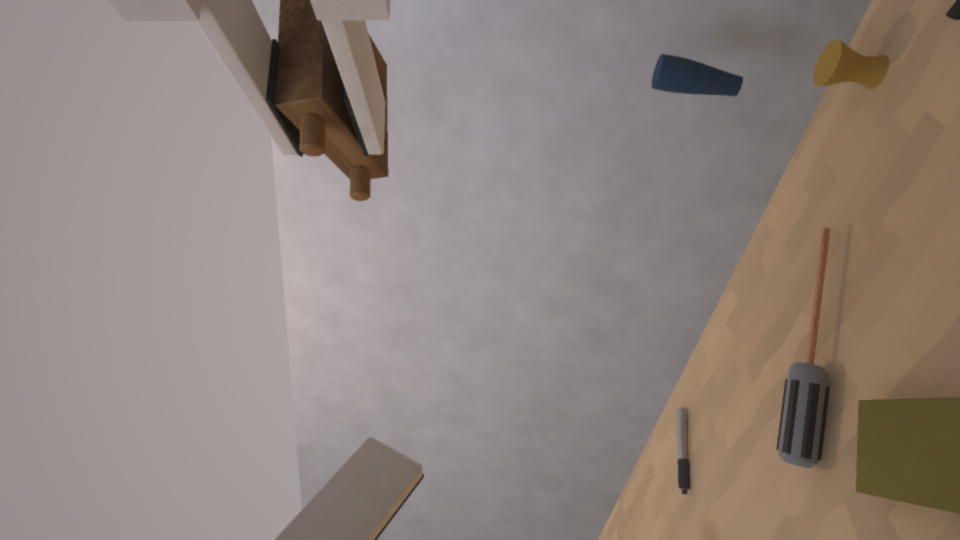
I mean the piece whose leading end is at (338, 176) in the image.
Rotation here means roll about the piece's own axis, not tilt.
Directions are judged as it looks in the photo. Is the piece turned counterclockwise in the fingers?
Yes
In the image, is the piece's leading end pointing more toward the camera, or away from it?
Toward
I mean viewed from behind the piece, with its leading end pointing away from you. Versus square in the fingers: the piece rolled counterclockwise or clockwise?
Clockwise
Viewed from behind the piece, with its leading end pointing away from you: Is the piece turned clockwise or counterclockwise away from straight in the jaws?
Clockwise
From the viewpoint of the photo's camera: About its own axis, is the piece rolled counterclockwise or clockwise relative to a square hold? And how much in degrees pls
Counterclockwise, 13°
